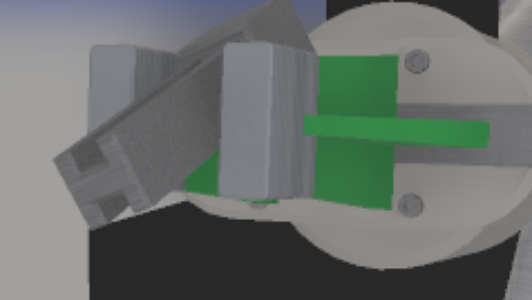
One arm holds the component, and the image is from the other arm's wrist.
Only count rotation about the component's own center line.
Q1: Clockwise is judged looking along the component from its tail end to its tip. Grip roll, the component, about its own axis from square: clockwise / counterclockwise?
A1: Clockwise
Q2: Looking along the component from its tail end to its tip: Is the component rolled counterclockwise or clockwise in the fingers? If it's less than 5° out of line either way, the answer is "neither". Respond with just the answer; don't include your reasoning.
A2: Clockwise
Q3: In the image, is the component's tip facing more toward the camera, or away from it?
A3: Toward
